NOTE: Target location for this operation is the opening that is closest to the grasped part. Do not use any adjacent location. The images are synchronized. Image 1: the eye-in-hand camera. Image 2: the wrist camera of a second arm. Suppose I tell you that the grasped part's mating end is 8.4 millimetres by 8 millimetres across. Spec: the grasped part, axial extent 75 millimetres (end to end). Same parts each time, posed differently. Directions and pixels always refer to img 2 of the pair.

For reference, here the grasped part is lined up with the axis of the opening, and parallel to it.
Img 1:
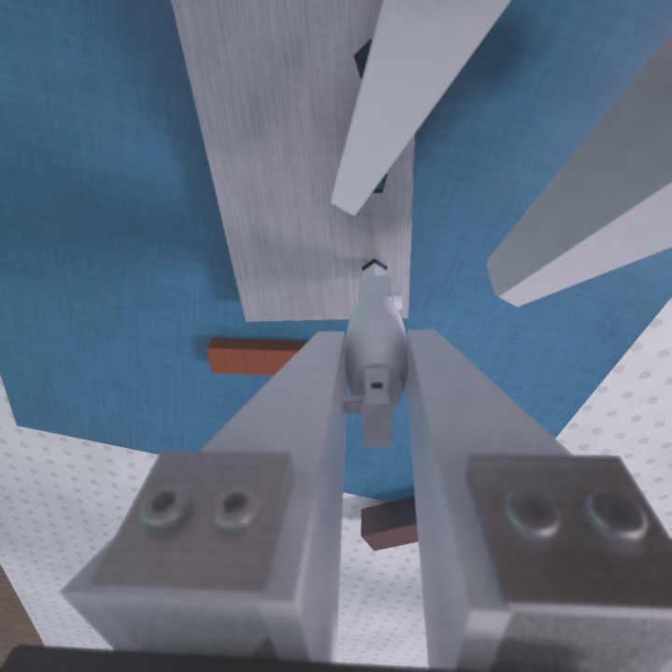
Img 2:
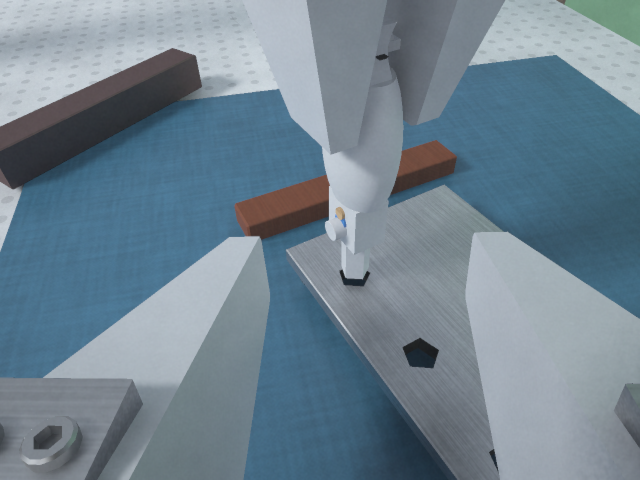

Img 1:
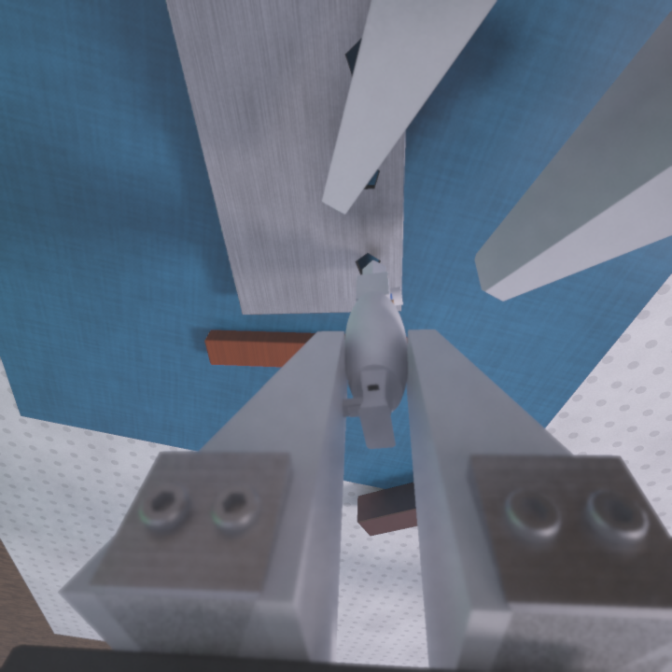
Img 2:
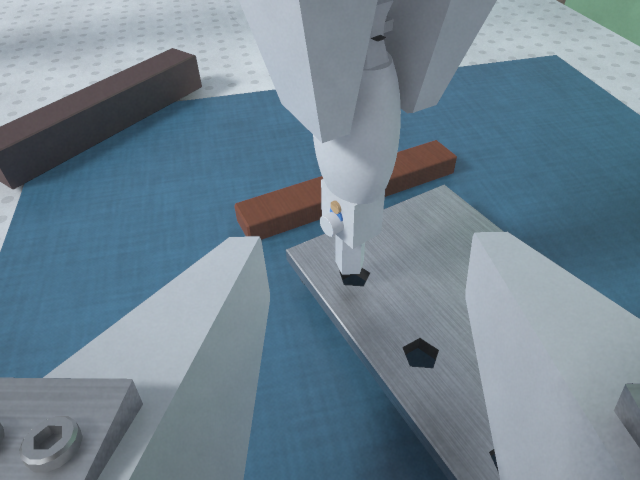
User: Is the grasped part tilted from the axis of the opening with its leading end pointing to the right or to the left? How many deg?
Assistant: 0 degrees

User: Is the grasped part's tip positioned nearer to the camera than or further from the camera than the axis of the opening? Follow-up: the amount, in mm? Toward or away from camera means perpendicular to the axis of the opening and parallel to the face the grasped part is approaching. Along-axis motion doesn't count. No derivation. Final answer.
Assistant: 2.2 mm nearer

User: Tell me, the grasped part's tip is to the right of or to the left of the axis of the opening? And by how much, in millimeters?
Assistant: 1.5 mm left

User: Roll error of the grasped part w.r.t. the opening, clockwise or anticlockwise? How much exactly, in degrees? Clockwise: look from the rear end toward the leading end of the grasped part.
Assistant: 7 degrees anticlockwise

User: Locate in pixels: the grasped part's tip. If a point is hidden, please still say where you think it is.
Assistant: (349, 265)

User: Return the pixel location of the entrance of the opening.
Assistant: (354, 275)

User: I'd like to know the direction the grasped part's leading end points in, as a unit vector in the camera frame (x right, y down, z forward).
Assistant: [0.02, 0.72, 0.70]

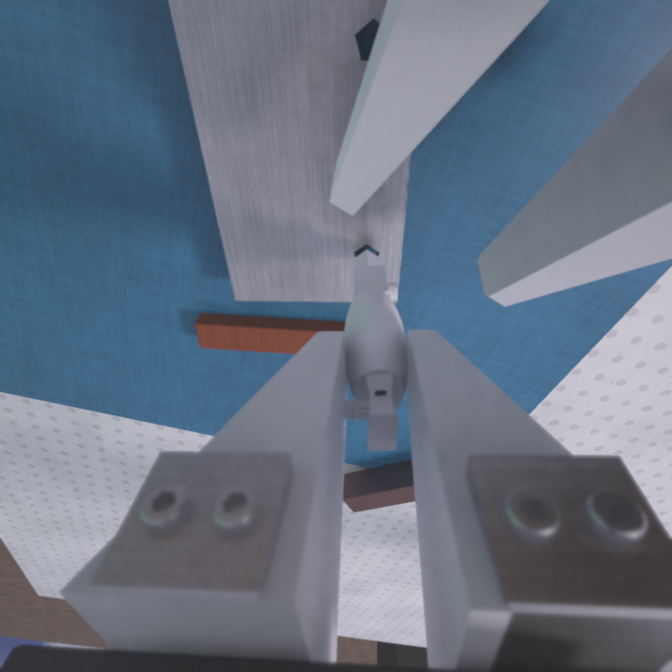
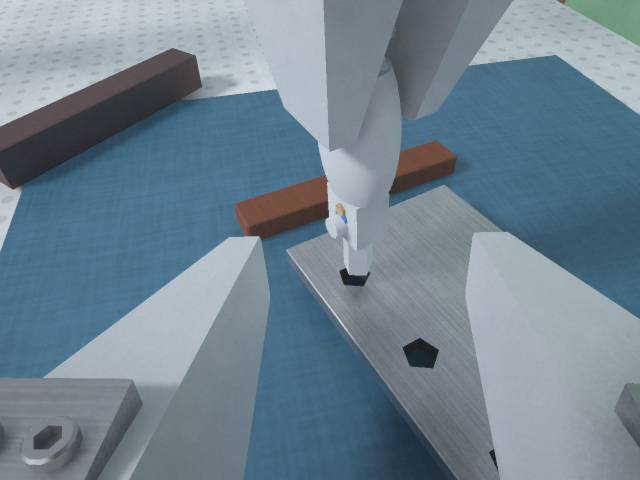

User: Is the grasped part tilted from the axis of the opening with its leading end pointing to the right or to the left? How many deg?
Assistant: 2 degrees right

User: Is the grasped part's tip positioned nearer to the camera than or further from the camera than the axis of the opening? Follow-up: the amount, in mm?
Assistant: 1.4 mm nearer

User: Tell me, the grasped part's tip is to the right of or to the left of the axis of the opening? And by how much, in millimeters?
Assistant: 0.9 mm right

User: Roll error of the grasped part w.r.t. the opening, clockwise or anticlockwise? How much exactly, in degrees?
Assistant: 2 degrees anticlockwise

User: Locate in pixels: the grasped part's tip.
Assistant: (357, 266)

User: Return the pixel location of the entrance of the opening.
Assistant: (354, 275)

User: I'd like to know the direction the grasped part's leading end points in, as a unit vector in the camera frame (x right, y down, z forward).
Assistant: [0.06, 0.71, 0.71]
